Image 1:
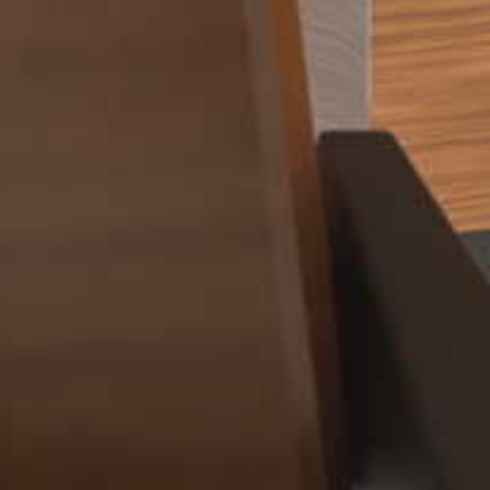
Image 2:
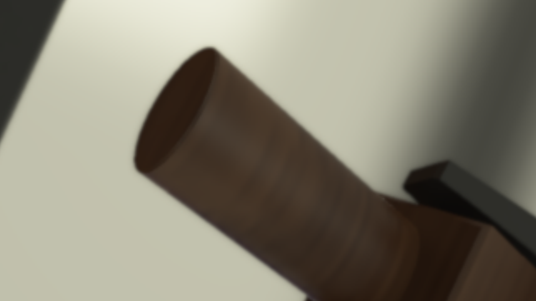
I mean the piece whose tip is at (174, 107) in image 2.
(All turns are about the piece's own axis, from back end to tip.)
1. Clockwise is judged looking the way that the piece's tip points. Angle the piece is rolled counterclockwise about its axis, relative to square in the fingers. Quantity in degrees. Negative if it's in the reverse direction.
6
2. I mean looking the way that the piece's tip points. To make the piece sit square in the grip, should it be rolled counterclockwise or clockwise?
clockwise
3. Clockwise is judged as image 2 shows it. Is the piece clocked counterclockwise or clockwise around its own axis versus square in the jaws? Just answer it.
clockwise
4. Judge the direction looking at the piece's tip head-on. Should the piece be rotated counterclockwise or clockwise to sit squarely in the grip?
counterclockwise
